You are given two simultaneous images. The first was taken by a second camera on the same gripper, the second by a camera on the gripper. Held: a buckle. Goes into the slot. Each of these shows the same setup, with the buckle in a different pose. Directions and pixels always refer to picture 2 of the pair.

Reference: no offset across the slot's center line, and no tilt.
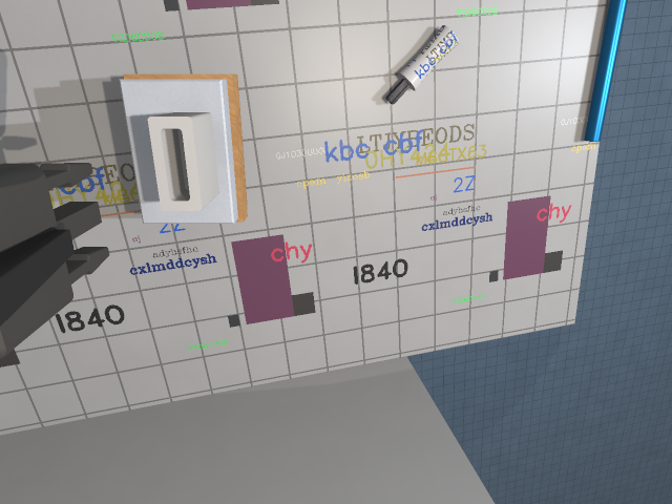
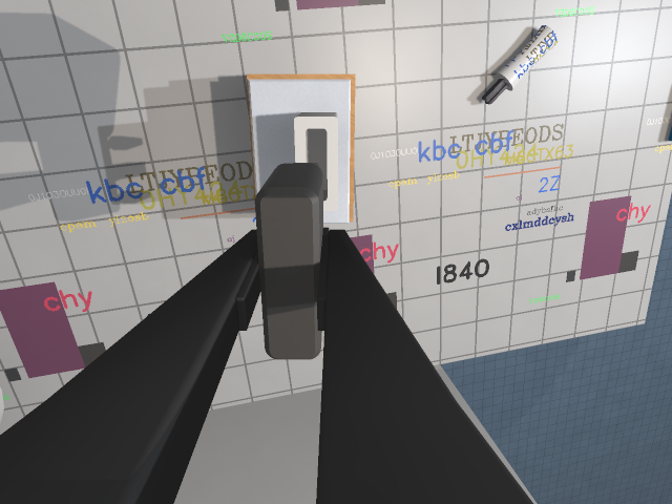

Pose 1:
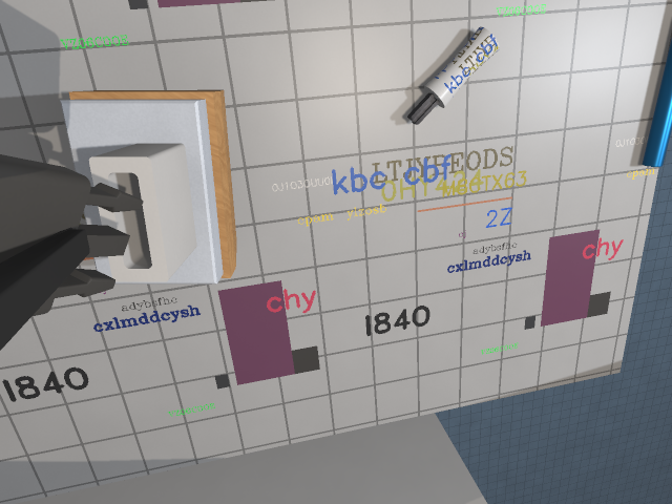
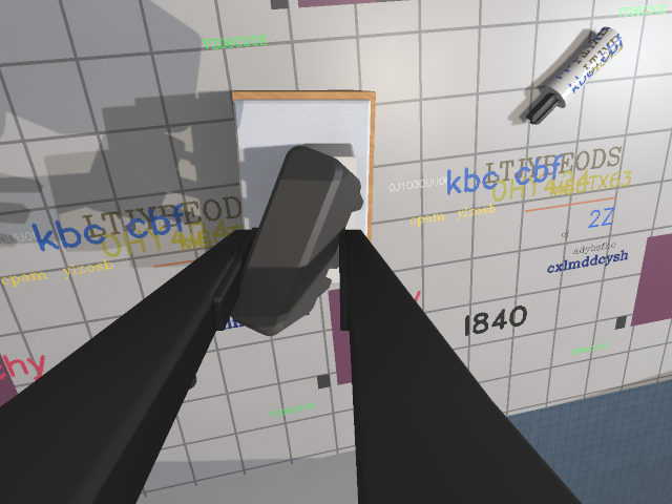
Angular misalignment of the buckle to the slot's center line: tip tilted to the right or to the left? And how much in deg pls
Right, 11.8°

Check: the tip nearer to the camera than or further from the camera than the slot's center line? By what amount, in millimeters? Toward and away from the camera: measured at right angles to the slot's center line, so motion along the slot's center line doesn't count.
Further, 0.4 mm

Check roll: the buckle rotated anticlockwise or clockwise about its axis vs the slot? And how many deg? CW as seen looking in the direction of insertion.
Clockwise, 20.3°

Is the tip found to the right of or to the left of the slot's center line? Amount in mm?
Right, 2.3 mm
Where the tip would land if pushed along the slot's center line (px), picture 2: (334, 224)
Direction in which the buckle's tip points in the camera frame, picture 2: [0.19, -0.03, 0.98]
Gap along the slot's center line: 13.5 mm

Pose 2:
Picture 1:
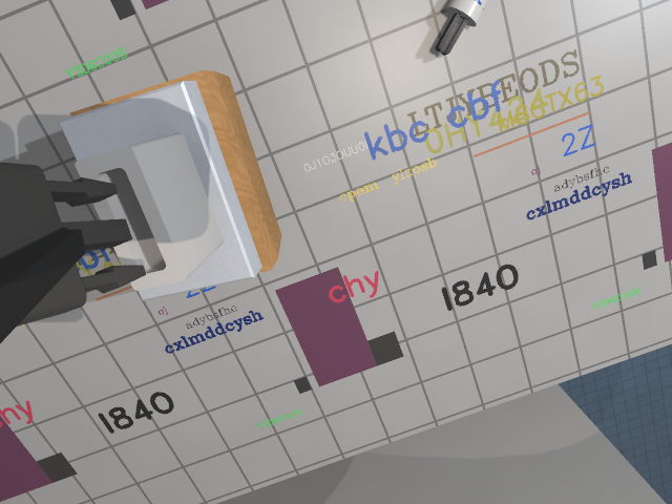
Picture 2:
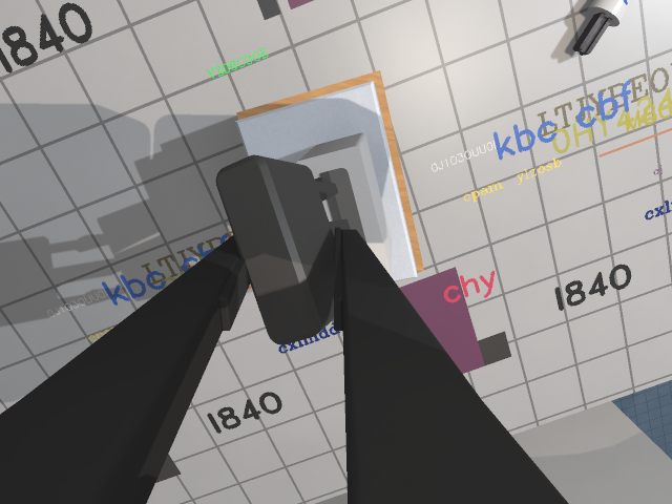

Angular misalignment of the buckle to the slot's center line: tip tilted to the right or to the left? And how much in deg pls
Right, 13.9°

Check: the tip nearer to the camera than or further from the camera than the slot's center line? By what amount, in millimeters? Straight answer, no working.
Further, 1.8 mm

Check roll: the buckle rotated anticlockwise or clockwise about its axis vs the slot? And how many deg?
Anticlockwise, 7.4°

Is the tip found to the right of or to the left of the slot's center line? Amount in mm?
Left, 0.8 mm
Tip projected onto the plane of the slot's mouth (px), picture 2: (340, 228)
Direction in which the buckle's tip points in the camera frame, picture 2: [0.29, -0.11, 0.95]
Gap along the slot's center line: 4.0 mm
